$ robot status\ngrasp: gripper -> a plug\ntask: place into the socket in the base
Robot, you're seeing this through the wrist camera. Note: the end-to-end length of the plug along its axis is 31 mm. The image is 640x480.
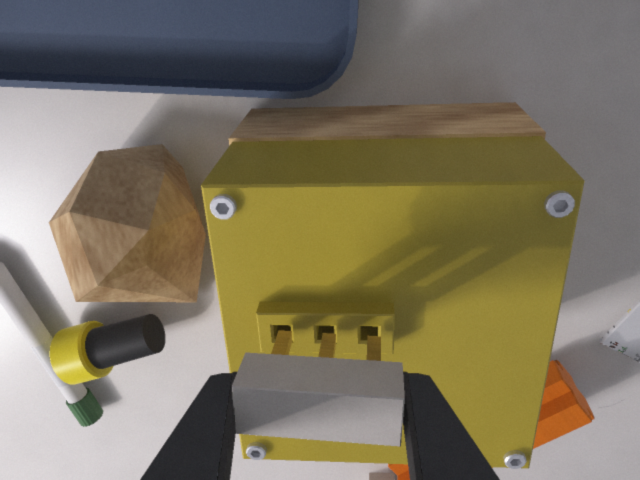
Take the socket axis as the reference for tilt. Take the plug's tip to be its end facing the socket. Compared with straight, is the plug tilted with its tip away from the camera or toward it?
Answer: It's tilted with its tip away from the camera.
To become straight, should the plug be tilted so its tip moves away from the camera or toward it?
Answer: It should be tilted so its tip moves toward the camera.
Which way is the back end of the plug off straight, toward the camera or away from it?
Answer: Toward the camera, by 5°.
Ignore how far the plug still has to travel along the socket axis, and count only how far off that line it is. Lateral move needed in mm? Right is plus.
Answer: -1.2 mm
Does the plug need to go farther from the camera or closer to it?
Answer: Farther from the camera, by 0.7 mm.
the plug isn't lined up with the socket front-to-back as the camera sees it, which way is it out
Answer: forward, toward the camera
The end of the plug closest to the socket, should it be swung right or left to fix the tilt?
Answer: It should be swung left.
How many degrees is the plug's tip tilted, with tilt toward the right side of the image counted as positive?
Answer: 2°
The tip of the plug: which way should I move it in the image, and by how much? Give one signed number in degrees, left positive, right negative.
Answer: 2°
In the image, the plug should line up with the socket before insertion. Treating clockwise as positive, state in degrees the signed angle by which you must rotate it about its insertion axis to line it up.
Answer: -2°
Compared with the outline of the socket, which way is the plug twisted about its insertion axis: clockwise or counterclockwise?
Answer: It's twisted clockwise.
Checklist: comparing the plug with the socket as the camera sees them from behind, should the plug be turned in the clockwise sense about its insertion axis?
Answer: No
